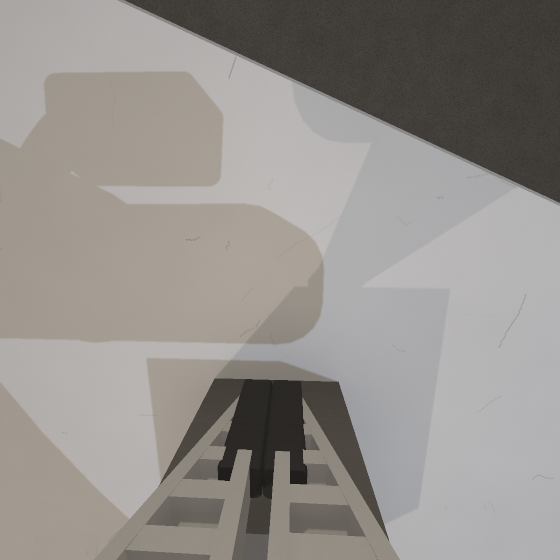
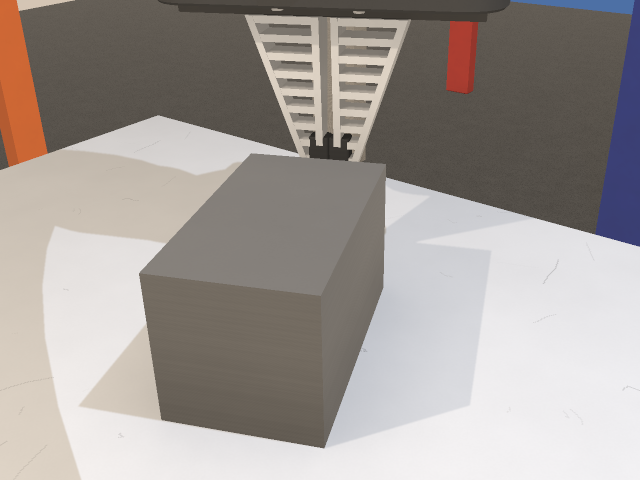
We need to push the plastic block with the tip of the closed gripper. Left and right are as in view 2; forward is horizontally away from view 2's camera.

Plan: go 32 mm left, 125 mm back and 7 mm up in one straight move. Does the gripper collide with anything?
Yes
